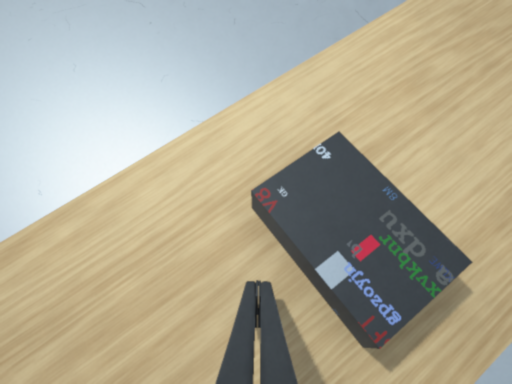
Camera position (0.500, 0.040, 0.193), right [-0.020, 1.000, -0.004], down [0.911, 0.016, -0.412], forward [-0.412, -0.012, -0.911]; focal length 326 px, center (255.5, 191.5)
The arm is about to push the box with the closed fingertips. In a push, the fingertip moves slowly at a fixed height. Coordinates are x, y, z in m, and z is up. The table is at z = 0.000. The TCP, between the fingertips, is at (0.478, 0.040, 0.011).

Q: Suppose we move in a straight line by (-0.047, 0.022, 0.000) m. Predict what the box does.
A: It slides, and turns clockwise by about 25° (seen from above).
